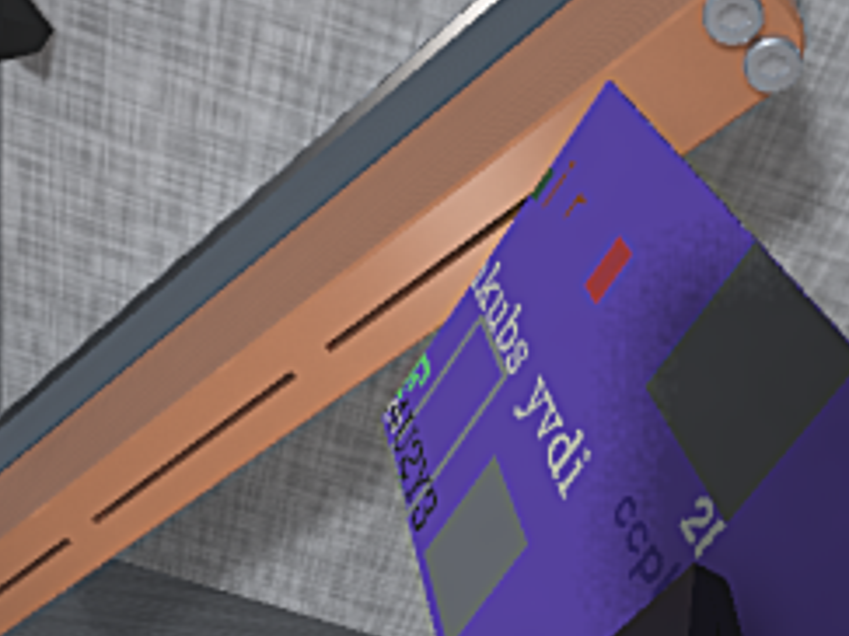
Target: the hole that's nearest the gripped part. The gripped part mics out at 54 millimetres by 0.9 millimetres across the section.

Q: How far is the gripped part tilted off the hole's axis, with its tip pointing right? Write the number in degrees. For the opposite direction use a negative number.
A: -20
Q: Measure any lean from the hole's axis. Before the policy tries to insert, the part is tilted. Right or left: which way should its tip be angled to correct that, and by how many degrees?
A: Right, 20 degrees
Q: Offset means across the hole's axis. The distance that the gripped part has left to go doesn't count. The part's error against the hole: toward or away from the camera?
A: Toward
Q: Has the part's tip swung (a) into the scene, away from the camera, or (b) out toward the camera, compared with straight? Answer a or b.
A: a
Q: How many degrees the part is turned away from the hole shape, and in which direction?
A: 13° counterclockwise
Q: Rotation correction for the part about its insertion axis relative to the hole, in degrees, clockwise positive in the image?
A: +13
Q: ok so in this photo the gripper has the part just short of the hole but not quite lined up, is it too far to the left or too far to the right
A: too far to the right
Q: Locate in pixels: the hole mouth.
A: [456, 254]
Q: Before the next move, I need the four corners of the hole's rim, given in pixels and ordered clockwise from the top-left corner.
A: [327, 343], [599, 141], [607, 149], [335, 349]
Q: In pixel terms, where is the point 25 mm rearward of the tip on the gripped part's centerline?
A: [547, 377]
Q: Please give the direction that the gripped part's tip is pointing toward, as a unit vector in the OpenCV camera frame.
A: [-0.32, -0.51, 0.80]
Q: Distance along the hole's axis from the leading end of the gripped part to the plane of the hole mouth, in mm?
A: 9 mm
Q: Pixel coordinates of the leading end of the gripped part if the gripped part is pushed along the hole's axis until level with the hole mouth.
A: [499, 221]
